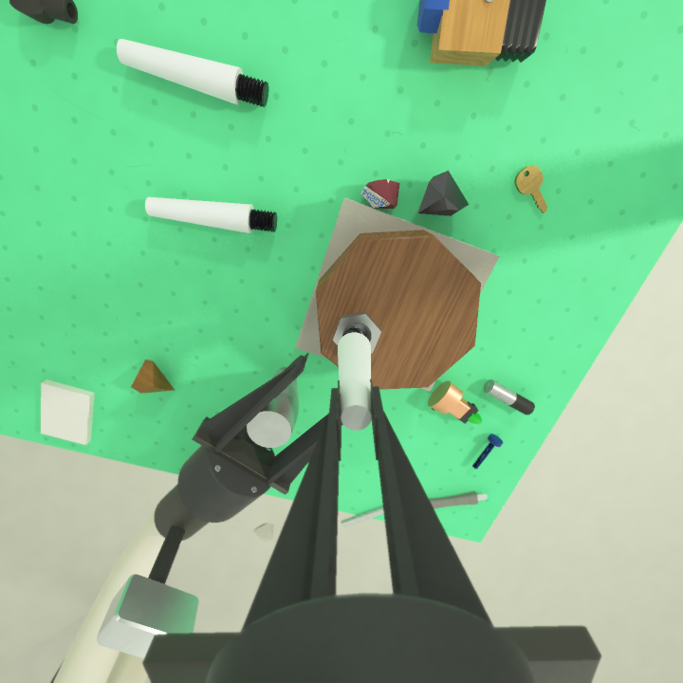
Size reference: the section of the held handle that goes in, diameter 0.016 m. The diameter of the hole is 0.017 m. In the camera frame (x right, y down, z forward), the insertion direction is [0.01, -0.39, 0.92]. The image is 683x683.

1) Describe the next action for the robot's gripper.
Move the held handle 2.3 mm to the right. Then guide it straight in.

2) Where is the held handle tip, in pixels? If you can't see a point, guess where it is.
[353, 336]

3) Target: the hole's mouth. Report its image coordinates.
[357, 336]

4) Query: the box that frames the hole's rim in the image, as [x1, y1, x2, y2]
[344, 324, 369, 347]

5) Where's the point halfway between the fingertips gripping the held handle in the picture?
[355, 398]

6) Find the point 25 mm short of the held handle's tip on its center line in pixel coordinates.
[354, 351]

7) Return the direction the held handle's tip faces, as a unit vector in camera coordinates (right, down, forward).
[0.02, -0.39, 0.92]

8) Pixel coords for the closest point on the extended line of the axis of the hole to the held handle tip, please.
[357, 336]

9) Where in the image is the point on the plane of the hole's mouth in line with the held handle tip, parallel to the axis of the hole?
[353, 336]

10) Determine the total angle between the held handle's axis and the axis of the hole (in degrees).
0°
